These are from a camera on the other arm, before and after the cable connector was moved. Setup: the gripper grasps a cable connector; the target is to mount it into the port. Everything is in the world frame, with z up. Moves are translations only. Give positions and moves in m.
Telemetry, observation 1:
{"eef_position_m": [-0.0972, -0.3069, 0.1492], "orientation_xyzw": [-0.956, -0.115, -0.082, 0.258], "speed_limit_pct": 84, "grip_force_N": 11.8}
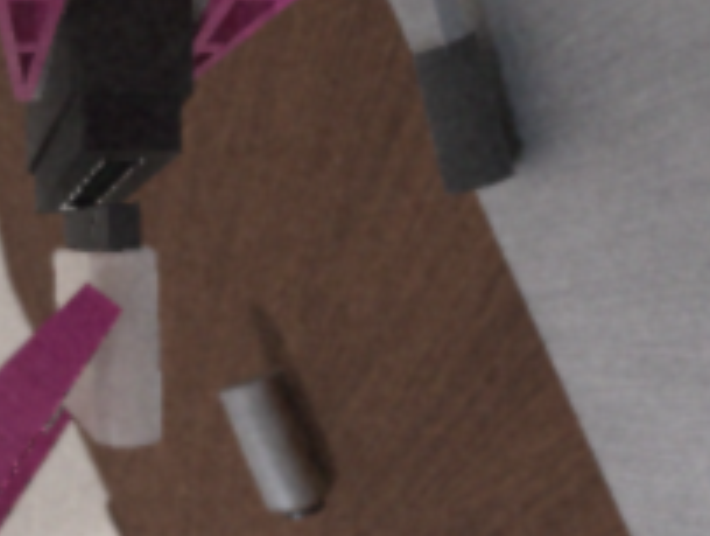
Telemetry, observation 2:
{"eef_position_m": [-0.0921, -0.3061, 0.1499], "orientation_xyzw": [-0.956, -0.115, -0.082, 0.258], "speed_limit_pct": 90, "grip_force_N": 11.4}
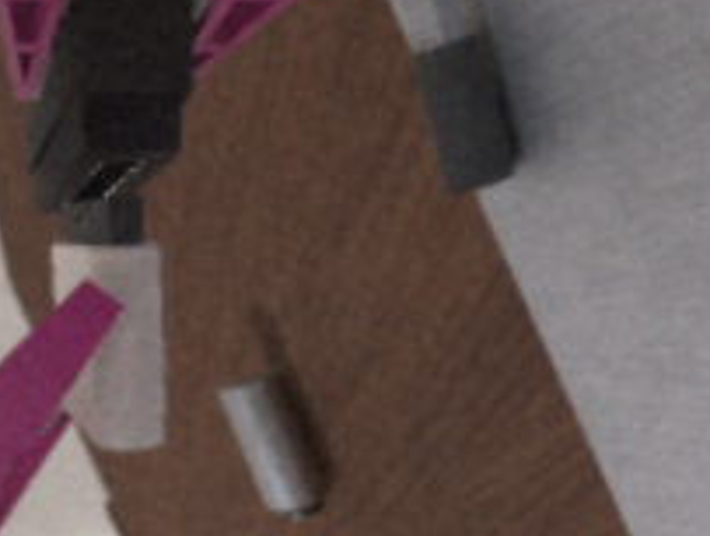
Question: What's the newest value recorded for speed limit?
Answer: 90%

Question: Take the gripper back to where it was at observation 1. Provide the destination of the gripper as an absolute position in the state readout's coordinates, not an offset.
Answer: [-0.0972, -0.3069, 0.1492]
